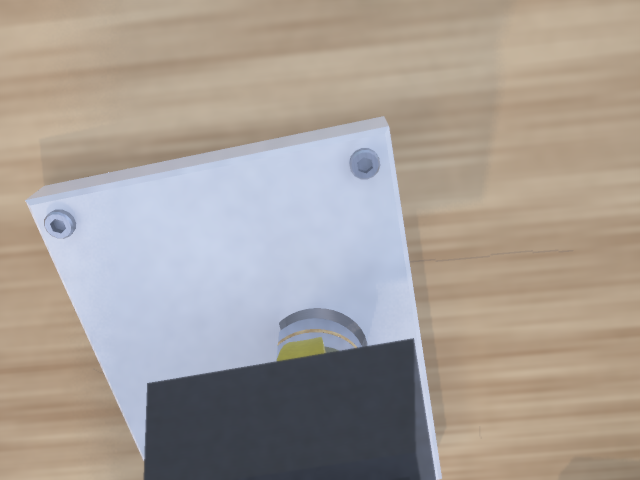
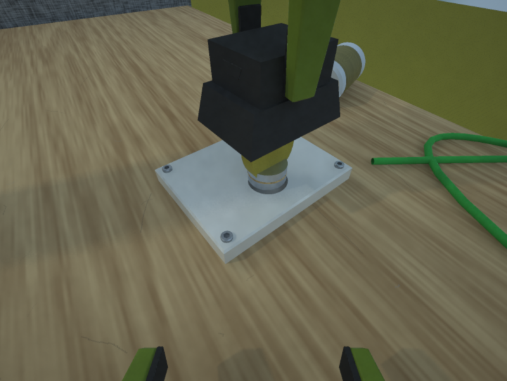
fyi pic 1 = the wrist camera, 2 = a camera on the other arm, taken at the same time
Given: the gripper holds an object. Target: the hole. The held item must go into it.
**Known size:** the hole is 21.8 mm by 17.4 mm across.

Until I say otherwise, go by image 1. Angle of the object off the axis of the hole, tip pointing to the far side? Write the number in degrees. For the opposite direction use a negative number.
0

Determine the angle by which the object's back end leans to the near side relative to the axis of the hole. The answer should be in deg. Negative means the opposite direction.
0

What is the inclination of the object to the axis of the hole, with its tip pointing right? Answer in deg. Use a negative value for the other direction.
0

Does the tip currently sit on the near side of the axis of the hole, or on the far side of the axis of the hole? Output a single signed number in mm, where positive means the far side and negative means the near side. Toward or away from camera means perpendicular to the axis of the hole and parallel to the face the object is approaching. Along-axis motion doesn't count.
0.4

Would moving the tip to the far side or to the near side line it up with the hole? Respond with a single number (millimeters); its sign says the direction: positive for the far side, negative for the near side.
-0.4
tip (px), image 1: [315, 357]
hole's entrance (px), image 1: [317, 351]
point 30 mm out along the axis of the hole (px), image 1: [317, 457]
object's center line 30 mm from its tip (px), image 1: [315, 466]
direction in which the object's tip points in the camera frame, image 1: [0.00, -0.43, 0.90]
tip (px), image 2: [266, 177]
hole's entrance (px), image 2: [267, 179]
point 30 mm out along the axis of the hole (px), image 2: [269, 131]
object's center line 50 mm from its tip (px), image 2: [270, 85]
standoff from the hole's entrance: 1.6 mm
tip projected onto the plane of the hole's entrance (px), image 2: [266, 179]
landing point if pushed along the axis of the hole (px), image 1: [315, 352]
